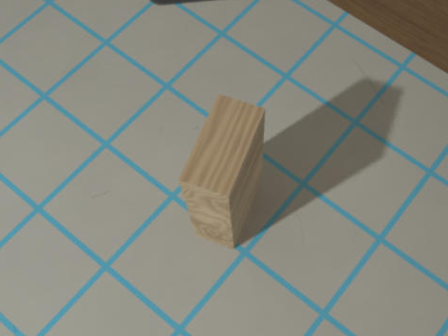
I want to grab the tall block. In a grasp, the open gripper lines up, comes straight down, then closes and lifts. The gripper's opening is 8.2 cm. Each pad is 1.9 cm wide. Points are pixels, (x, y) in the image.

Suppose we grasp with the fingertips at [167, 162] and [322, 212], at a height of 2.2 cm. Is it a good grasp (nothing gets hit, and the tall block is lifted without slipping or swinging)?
Yes.
